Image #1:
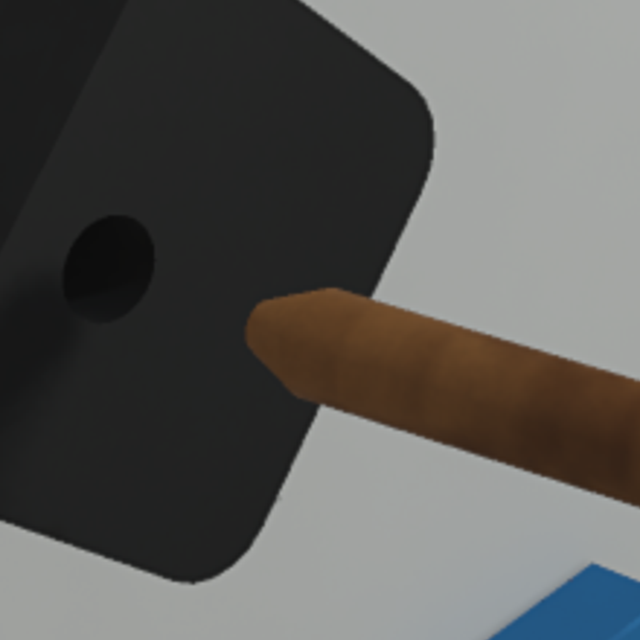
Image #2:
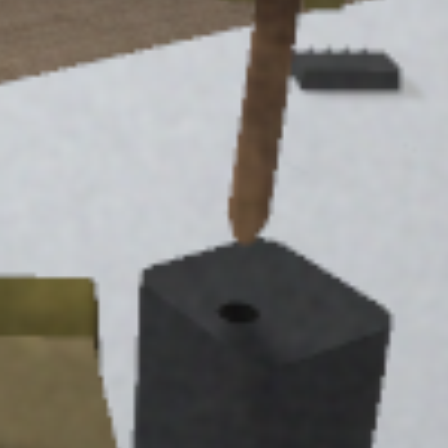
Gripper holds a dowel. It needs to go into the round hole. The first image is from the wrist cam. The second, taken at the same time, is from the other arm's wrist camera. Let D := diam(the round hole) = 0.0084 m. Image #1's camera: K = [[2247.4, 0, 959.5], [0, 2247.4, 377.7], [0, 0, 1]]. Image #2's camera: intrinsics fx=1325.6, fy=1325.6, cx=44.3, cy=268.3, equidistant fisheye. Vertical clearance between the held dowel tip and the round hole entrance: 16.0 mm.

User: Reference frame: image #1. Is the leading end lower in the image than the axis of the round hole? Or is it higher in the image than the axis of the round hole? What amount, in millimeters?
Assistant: 0.1 mm higher

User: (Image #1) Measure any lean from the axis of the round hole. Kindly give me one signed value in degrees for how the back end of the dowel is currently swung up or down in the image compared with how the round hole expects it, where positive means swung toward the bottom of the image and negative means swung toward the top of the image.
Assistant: -2.7°

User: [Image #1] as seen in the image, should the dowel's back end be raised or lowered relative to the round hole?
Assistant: it should be lowered.

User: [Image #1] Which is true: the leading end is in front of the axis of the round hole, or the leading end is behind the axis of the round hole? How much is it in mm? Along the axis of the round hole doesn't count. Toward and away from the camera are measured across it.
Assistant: 0.1 mm in front

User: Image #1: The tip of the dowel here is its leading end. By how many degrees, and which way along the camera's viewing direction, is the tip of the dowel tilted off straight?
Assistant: 8.0° toward the camera

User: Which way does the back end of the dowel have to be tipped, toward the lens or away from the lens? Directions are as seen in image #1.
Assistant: Toward the lens

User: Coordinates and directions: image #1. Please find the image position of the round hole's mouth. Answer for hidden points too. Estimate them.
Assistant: (109, 269)

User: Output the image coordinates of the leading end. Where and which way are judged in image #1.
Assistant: (263, 326)

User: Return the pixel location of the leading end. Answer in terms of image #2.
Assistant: (244, 240)

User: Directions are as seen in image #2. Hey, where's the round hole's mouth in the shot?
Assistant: (238, 312)

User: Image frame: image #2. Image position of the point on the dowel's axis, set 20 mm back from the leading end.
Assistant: (259, 141)

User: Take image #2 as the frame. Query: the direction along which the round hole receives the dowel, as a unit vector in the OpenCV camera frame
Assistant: [0.00, 0.88, 0.47]

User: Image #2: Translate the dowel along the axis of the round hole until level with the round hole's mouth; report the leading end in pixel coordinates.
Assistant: (238, 312)

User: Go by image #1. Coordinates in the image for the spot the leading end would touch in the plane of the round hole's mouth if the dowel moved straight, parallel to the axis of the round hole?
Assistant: (109, 268)

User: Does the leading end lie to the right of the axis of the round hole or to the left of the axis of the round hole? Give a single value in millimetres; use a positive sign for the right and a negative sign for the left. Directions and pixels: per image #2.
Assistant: -0.1

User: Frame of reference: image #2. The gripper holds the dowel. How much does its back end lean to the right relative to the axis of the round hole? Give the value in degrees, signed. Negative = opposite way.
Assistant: 3.7

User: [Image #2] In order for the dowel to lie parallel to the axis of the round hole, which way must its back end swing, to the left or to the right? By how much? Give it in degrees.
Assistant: 3.7° left
